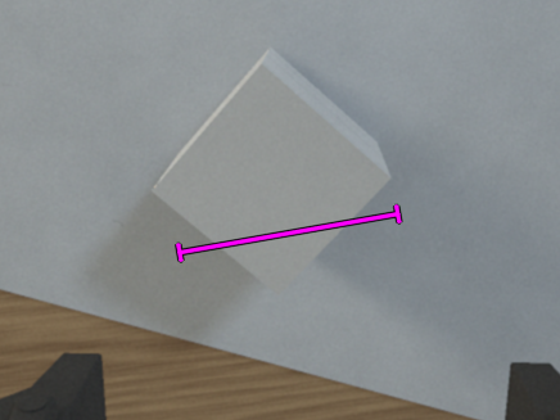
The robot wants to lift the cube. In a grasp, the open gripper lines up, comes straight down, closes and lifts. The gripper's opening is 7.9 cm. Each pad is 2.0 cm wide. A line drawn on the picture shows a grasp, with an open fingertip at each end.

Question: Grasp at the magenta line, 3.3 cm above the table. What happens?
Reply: It slips out as the fingers close.
